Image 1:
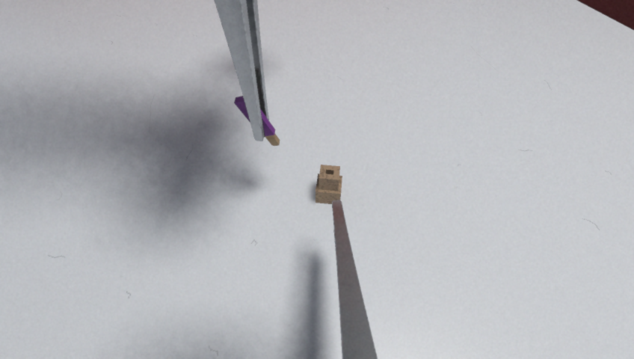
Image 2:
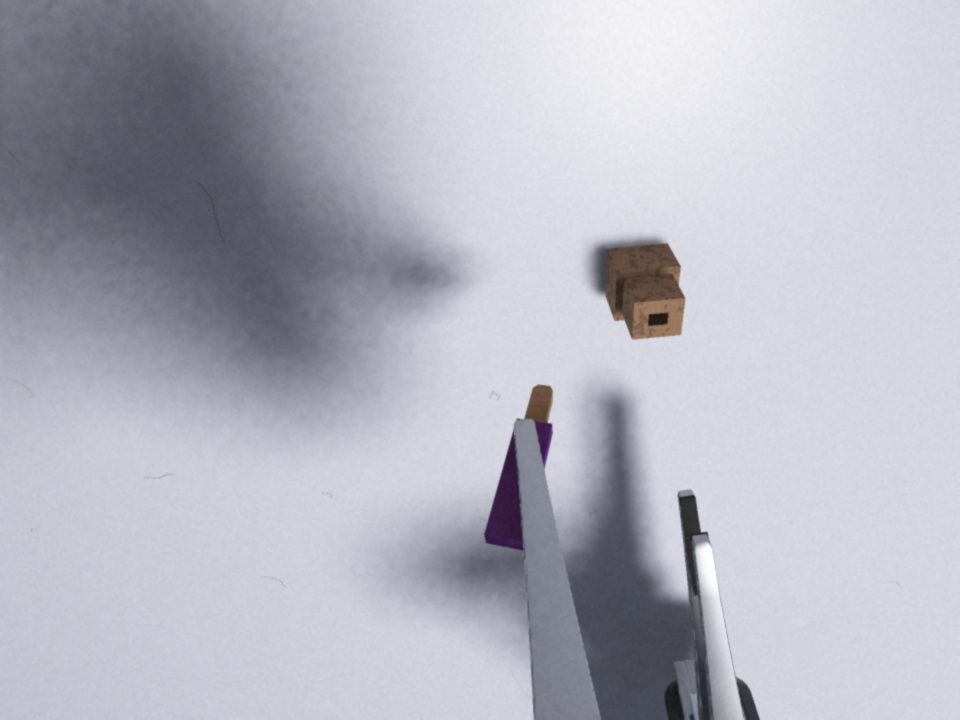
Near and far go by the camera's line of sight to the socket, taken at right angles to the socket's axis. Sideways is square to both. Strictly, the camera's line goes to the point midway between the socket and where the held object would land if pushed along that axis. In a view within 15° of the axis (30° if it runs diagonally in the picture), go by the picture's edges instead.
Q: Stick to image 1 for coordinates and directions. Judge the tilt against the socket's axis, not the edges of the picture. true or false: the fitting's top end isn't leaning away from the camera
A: true
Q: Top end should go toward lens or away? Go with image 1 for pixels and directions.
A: away
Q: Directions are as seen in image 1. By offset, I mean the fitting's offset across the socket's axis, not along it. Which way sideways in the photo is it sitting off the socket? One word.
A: left
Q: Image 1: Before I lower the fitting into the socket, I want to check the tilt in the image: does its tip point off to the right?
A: Yes
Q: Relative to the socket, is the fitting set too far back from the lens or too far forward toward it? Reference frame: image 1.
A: Too far back from the lens, 5 mm.
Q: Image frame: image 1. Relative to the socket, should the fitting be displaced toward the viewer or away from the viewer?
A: Toward the viewer
